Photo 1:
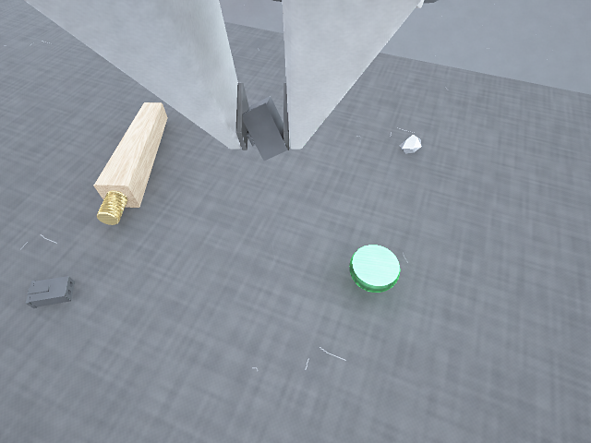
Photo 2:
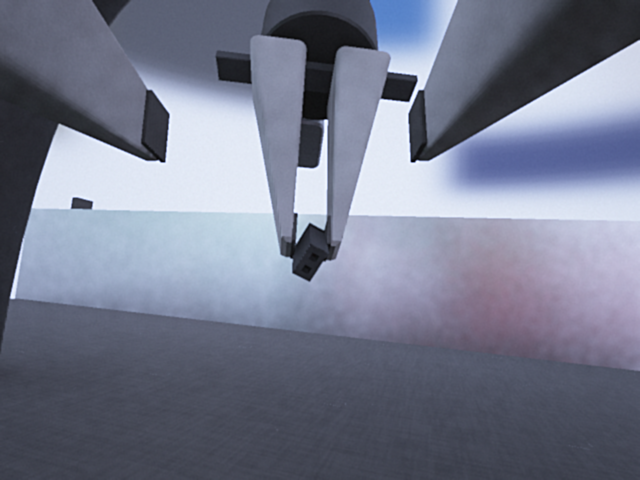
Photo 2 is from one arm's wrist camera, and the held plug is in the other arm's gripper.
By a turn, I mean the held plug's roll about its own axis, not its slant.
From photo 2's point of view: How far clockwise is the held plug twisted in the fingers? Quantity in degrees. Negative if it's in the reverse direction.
24.8
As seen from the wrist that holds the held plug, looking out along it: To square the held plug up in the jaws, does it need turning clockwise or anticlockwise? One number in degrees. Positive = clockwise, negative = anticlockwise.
24.8
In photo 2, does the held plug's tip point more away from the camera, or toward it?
toward
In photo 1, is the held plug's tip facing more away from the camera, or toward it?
away
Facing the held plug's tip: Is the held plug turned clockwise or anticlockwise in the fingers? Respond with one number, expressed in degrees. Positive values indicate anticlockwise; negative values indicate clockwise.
-24.8
